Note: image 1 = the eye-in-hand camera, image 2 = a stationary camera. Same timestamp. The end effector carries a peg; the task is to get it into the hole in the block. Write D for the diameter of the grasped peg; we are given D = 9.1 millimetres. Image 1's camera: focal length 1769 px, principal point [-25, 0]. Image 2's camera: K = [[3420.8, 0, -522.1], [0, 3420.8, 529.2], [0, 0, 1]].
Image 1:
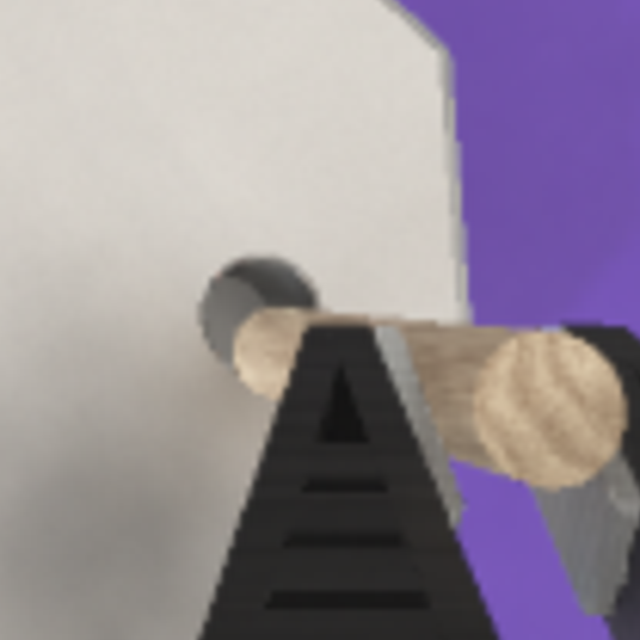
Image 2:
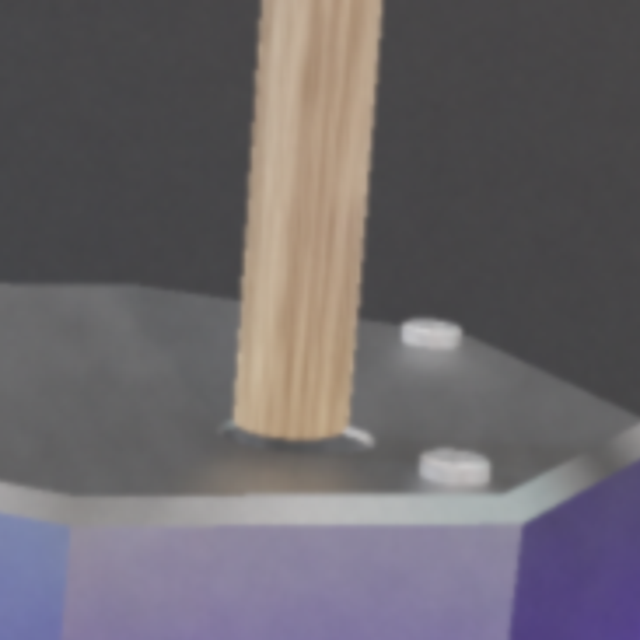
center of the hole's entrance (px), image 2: [295, 435]
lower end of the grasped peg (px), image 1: [277, 352]
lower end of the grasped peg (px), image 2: [290, 422]
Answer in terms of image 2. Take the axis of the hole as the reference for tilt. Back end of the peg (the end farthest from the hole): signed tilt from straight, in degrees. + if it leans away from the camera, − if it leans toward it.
-4°
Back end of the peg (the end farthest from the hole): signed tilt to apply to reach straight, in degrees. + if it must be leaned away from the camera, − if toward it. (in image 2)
4°
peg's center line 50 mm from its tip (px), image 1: [420, 382]
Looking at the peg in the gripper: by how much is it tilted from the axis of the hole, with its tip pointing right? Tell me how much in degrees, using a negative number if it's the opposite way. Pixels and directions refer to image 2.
1
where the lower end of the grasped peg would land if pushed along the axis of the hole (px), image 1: [273, 353]
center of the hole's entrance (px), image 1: [262, 316]
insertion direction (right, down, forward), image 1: [-0.04, 0.22, 0.97]
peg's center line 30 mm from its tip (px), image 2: [317, 57]
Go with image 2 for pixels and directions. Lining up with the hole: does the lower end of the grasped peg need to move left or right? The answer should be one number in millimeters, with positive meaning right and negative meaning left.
0
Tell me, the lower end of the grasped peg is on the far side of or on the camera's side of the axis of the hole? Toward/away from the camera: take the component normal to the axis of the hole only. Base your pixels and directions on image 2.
camera's side
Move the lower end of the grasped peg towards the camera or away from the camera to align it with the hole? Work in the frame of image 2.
away
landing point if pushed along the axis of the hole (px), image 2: [288, 444]
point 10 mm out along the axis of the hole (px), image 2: [307, 316]
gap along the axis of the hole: 2 mm
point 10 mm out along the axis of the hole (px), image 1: [283, 312]
